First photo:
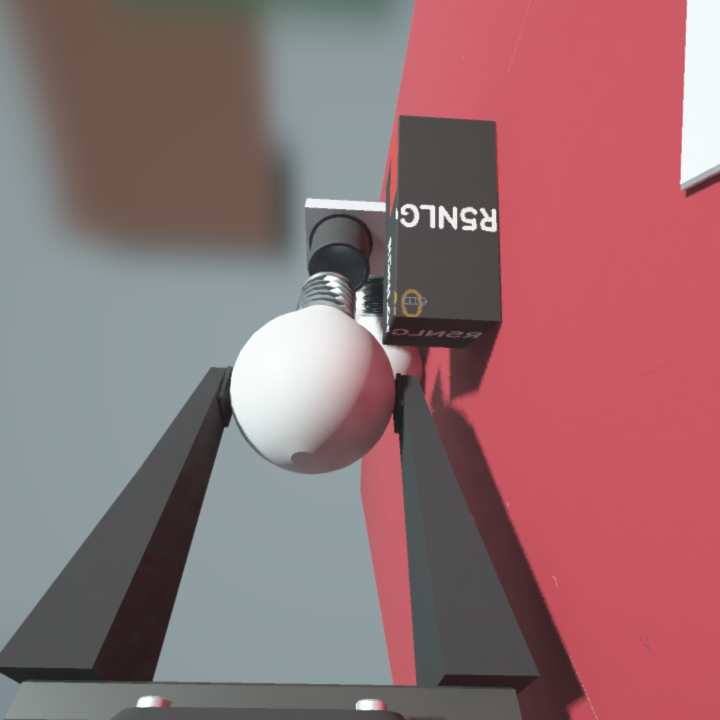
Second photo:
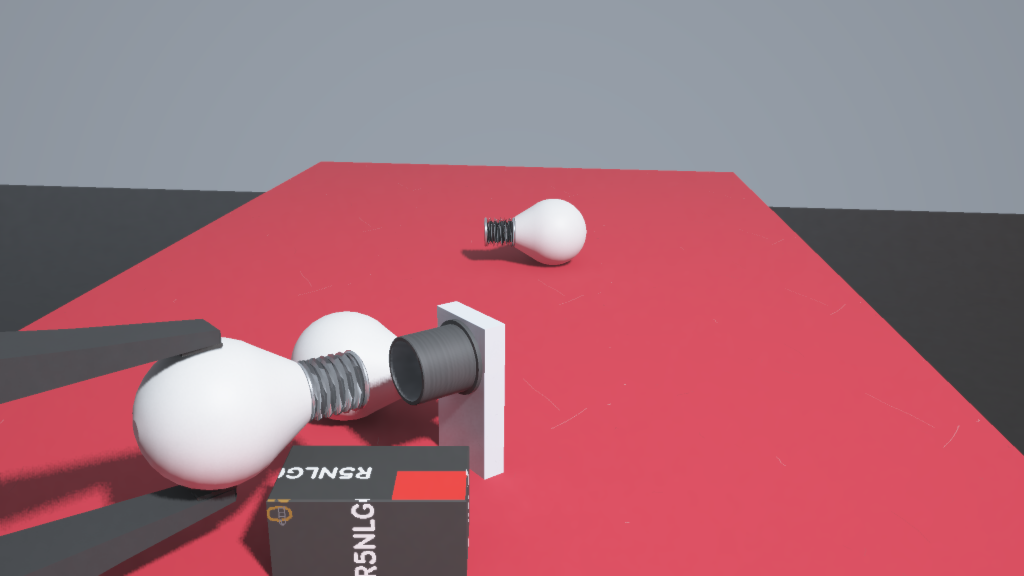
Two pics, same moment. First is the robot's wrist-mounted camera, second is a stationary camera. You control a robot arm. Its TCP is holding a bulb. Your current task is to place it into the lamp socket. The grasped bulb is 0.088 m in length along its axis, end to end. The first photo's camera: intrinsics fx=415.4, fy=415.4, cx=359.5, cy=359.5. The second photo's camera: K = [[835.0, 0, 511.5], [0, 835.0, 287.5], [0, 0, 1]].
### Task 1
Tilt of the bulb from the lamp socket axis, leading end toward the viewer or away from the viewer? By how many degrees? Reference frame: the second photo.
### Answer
0°

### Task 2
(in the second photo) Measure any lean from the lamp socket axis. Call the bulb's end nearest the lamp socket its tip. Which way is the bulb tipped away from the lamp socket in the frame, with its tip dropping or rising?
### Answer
dropping

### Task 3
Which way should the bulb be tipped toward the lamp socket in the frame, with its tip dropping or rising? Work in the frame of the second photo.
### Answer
rising

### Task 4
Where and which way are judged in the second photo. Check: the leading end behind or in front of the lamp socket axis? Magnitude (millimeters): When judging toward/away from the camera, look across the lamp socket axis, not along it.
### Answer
3.6 mm in front

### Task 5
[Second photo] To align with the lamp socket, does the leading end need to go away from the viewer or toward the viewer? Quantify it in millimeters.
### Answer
3.6 mm away
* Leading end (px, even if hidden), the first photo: (329, 294)
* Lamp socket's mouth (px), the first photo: (338, 270)
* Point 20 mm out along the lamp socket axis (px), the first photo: (337, 292)
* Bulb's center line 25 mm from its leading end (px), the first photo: (323, 329)
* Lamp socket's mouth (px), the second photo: (405, 371)
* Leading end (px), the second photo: (356, 379)
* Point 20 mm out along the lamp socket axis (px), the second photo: (365, 382)
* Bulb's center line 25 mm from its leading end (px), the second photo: (300, 392)
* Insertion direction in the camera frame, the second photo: [0.79, -0.18, 0.58]
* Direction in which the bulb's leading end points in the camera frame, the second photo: [0.80, -0.15, 0.59]
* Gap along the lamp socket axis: 25.1 mm
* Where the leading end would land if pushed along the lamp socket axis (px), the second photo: (408, 365)
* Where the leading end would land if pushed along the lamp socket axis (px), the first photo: (331, 266)
